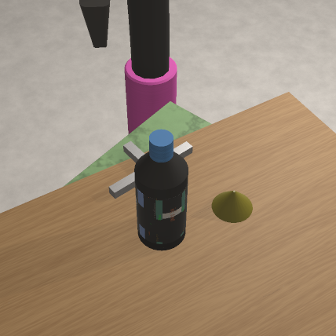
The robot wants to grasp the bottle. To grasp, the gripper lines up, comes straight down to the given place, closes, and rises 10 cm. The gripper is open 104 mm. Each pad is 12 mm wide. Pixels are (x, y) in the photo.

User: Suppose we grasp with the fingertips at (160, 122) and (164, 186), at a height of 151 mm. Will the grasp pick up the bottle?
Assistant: Yes
